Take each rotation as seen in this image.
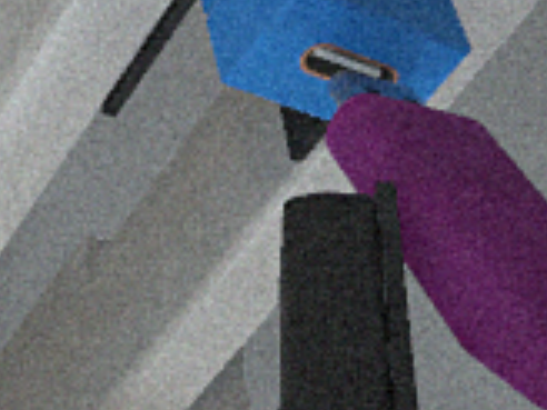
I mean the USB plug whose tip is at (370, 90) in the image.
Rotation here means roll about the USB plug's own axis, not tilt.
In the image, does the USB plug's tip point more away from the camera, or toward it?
Away

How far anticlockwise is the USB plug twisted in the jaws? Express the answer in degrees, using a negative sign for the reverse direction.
-23
